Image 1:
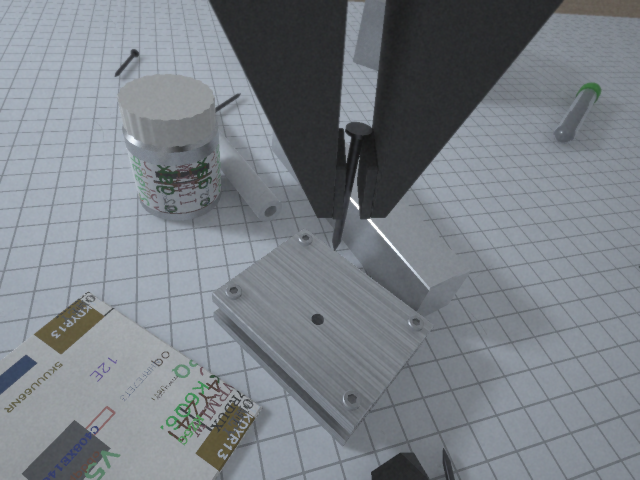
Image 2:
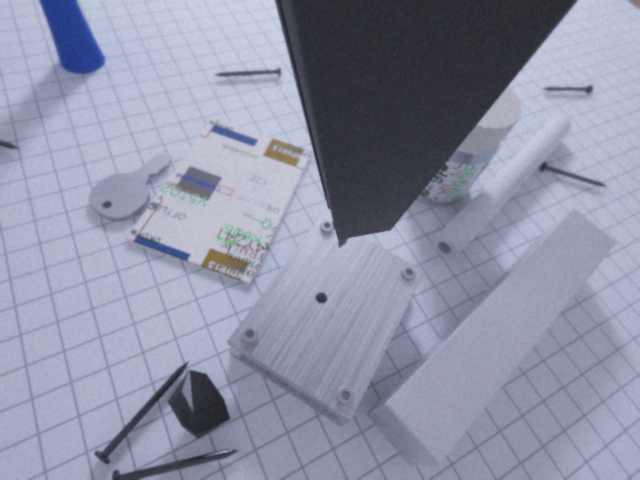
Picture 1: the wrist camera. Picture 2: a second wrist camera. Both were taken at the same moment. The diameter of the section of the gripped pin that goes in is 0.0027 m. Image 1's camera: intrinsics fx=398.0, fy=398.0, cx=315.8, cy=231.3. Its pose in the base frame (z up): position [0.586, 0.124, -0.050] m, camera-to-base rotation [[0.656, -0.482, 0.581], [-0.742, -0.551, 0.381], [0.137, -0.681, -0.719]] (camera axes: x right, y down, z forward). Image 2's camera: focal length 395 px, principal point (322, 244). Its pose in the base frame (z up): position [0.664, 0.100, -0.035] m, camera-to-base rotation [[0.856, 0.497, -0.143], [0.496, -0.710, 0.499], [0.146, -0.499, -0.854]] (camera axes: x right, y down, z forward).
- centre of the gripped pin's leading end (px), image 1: (334, 250)
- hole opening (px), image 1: (317, 319)
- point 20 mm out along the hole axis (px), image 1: (326, 286)
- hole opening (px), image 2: (321, 297)
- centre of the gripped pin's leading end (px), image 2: (339, 247)
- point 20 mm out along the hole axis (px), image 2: (330, 274)
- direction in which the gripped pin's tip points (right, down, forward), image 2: [-0.21, 0.53, 0.83]
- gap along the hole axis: 37.6 mm
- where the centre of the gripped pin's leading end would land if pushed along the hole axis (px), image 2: (320, 296)
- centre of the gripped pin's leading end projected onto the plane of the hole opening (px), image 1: (316, 319)
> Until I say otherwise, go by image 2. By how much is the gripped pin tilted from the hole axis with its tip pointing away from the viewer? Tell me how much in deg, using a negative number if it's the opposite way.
-3
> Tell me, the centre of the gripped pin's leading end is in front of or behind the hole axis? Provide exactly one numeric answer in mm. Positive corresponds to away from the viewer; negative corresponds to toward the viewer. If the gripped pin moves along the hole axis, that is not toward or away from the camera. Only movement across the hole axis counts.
0.3
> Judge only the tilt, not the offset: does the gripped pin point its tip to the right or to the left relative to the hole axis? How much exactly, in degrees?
Hard to tell from this view: somewhere between 14 degrees left and 14 degrees right. A closer look or another angle would help.
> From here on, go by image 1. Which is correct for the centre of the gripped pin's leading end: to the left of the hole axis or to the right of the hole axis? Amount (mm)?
0.5 mm left
